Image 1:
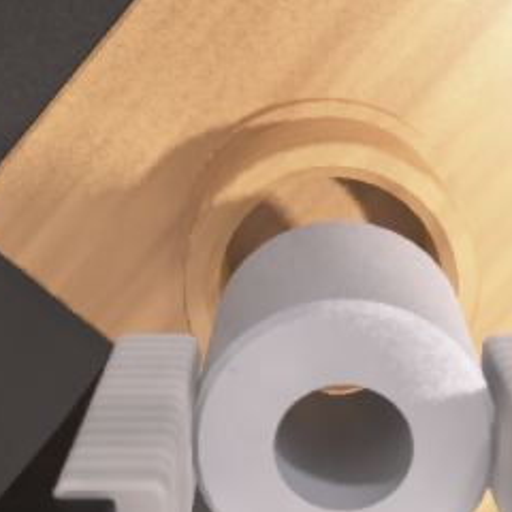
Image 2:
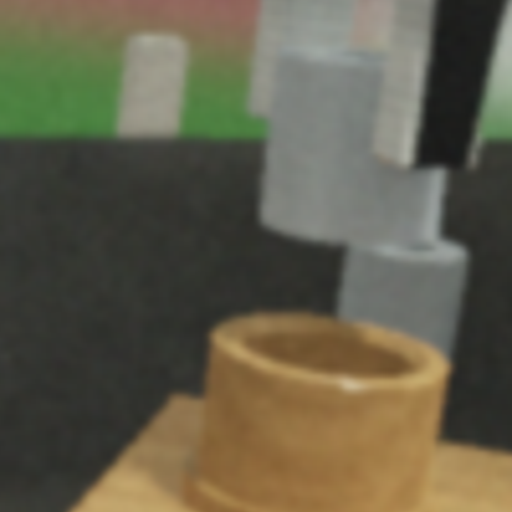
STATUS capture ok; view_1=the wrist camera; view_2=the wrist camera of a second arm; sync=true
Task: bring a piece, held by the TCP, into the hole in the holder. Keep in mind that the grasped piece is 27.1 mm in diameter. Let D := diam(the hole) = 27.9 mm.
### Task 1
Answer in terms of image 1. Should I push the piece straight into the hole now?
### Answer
Yes. It's lined up and straight, so push it straight in.
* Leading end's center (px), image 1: [338, 341]
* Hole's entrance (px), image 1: [331, 291]
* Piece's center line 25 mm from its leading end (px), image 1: [343, 443]
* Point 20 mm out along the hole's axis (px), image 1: [338, 344]
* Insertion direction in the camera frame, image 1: [0.01, -0.30, 0.95]
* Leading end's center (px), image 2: [349, 227]
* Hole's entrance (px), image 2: [331, 347]
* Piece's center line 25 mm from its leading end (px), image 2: [366, 62]
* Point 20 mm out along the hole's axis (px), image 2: [349, 222]
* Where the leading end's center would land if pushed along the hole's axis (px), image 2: [331, 347]
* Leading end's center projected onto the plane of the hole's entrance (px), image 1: [331, 291]
